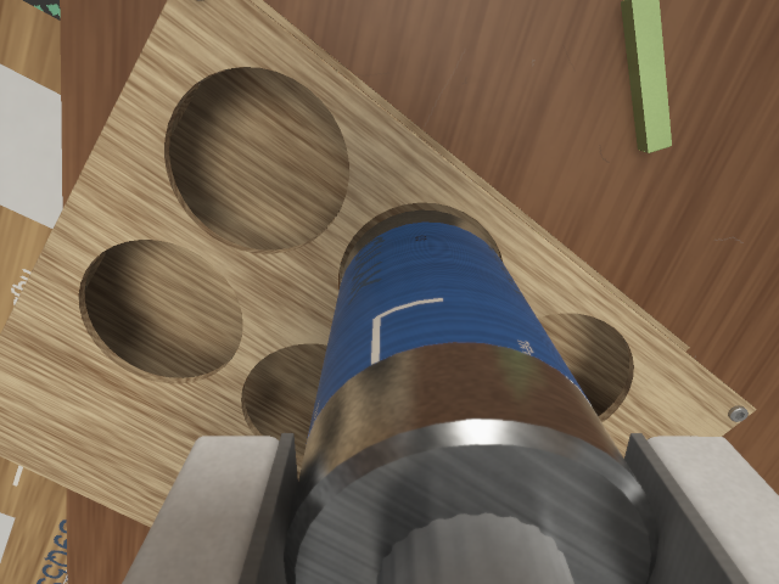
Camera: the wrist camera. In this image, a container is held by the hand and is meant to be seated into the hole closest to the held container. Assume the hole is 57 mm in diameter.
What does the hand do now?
It's lined up and straight, so guide it straight in.
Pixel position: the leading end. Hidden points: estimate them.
(421, 286)
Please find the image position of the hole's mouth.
(421, 284)
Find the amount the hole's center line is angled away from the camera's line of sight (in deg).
24
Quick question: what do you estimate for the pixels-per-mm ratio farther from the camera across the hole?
2.7
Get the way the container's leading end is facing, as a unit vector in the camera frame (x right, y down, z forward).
[-0.01, -0.40, 0.91]
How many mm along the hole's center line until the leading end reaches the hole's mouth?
1.7 mm
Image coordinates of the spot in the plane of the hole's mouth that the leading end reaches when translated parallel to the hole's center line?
(421, 284)
